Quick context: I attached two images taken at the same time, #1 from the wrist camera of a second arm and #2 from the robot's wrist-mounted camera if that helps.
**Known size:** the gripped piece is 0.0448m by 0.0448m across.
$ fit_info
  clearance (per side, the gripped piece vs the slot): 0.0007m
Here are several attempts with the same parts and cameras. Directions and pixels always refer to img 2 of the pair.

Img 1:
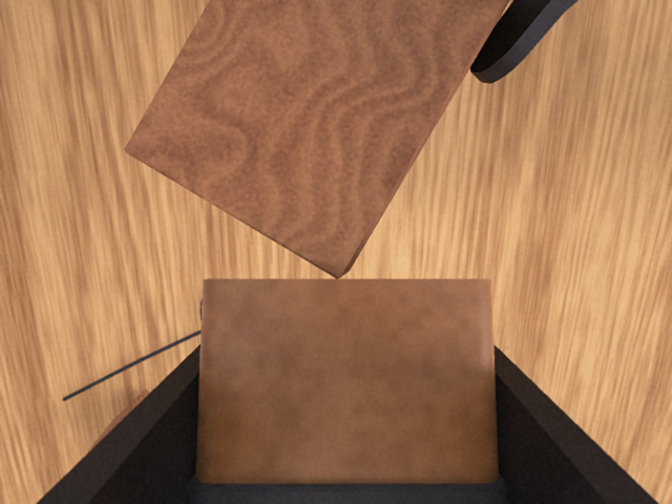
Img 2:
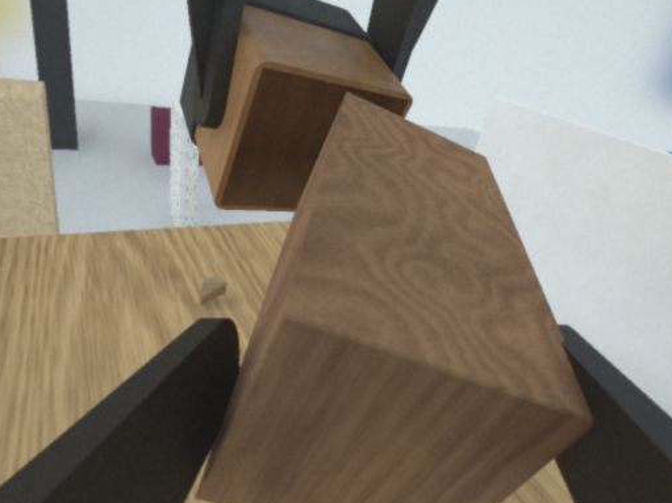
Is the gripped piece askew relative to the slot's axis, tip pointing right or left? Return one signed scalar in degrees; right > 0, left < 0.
16
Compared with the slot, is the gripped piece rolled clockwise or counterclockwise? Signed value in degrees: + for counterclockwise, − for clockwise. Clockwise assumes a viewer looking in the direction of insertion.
-1
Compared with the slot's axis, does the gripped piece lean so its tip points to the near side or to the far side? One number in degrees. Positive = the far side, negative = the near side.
27
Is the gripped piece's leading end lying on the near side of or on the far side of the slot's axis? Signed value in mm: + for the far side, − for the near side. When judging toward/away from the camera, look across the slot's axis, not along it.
15
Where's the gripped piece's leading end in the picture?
(385,187)

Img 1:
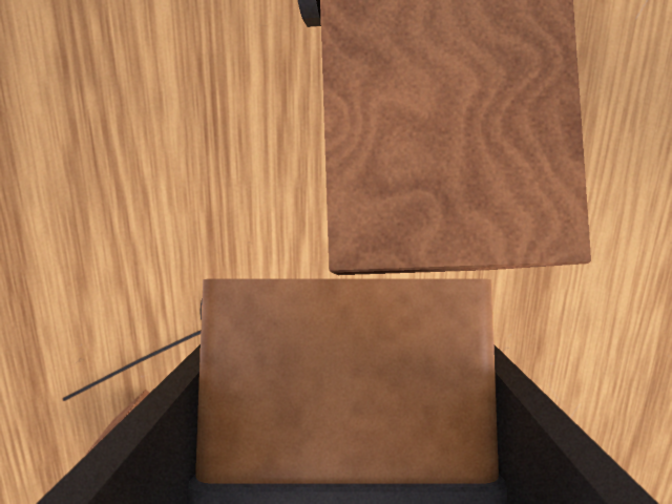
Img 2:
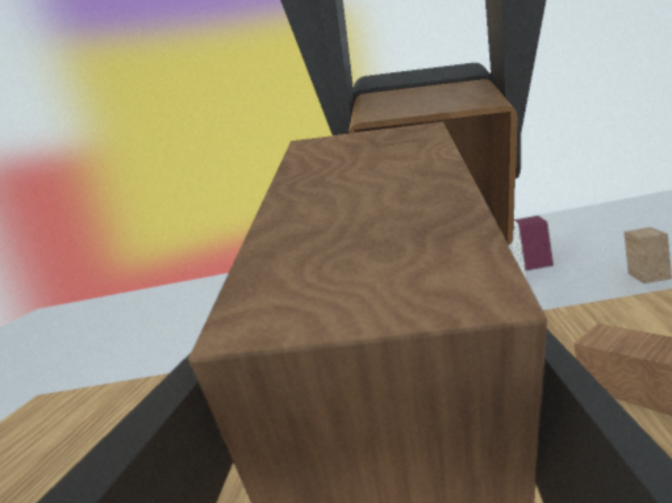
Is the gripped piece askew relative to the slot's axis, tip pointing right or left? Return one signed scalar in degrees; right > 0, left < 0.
-2
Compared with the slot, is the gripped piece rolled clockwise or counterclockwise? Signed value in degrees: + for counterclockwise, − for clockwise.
0
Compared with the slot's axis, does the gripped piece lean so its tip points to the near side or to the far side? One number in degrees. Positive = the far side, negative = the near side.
2
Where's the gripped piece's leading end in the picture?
(376,199)

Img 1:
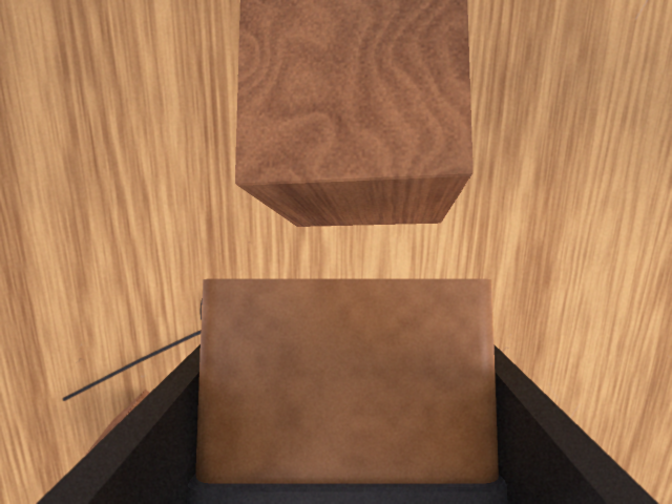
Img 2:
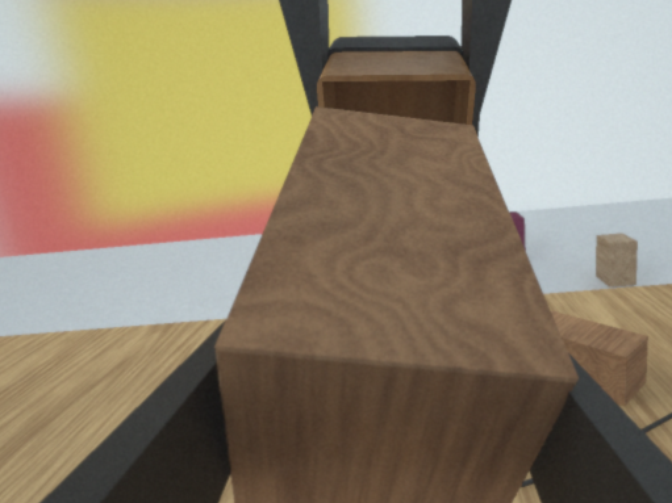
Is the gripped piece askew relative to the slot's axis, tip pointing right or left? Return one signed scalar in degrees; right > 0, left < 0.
0
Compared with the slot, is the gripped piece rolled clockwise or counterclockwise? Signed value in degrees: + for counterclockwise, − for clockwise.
-7
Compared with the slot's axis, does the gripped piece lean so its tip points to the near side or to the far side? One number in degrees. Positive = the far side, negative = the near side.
0
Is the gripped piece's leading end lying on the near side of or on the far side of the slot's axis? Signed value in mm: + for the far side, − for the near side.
4
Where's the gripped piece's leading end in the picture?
(385,185)

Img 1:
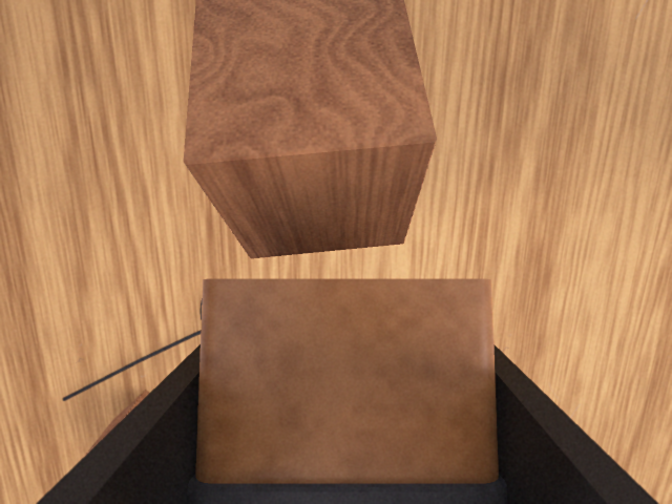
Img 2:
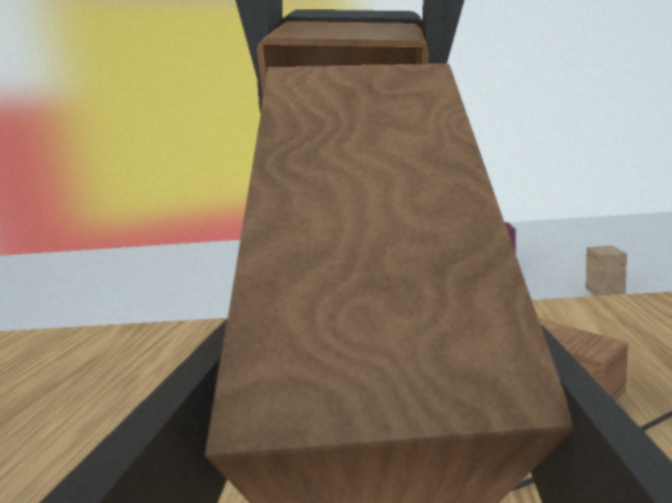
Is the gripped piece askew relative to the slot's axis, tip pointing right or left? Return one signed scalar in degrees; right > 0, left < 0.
-9
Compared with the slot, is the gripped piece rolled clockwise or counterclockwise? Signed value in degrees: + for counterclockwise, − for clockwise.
0
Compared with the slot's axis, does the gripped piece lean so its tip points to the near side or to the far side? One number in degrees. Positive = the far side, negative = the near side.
-15
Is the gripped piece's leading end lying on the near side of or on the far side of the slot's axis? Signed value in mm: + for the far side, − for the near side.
-3
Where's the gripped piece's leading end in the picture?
(361,137)

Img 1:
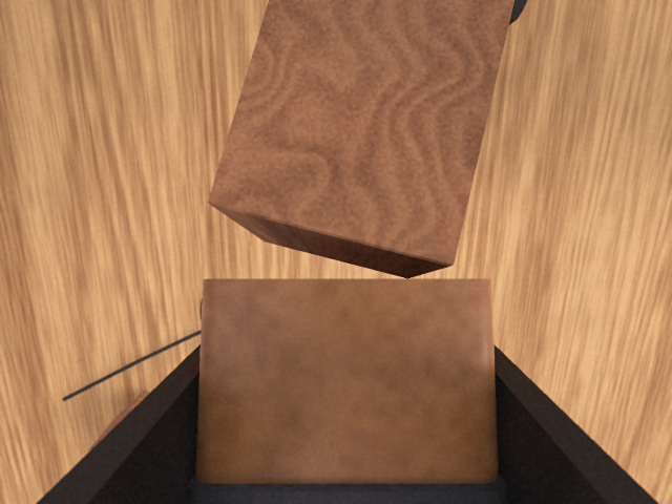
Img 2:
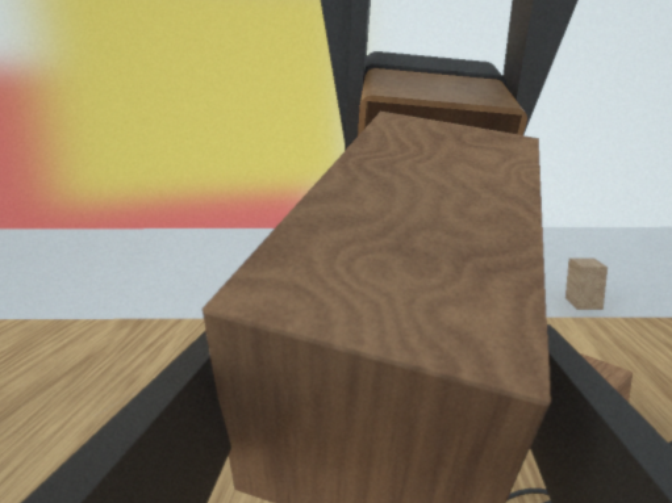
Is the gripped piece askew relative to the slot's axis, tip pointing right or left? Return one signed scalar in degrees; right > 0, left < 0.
14
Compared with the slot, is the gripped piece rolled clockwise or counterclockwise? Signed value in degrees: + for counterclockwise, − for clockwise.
0
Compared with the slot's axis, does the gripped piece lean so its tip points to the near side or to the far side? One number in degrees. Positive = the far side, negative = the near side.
4
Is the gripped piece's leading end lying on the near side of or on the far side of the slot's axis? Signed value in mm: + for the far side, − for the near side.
2
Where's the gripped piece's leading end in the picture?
(445,193)
